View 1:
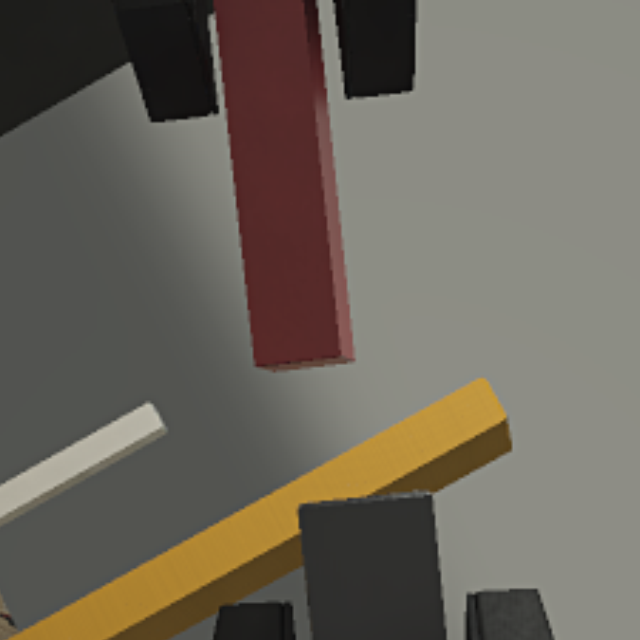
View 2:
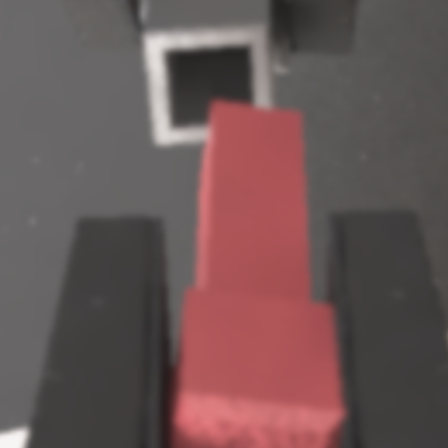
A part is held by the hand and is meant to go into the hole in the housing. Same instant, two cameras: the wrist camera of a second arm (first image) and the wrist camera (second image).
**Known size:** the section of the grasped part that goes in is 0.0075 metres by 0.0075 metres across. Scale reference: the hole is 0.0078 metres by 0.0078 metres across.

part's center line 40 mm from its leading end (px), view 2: [250, 410]
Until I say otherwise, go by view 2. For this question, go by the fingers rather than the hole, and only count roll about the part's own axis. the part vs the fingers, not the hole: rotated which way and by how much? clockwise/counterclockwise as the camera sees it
clockwise, 9.3°
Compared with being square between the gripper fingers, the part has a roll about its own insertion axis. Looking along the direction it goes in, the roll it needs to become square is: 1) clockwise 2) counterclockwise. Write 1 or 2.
2
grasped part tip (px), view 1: [306, 364]
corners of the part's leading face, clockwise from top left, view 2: [212, 100], [300, 111], [287, 189], [201, 178]
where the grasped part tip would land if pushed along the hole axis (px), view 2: [250, 87]
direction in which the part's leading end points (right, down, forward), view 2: [0.01, -0.52, 0.85]
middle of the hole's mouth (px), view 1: [361, 497]
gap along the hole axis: 12 mm
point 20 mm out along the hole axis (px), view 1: [337, 263]
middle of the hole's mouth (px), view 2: [210, 87]
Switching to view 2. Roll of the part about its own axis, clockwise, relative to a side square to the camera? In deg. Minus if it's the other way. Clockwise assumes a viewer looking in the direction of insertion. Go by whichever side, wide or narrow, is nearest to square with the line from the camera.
8.3
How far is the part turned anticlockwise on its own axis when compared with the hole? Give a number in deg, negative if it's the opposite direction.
-12.2
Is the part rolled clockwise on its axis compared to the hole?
yes
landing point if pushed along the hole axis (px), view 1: [320, 501]
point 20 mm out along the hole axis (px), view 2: [206, 190]
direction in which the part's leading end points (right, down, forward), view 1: [0.11, 0.99, 0.12]
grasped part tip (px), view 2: [250, 145]
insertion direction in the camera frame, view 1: [0.11, 0.99, 0.12]
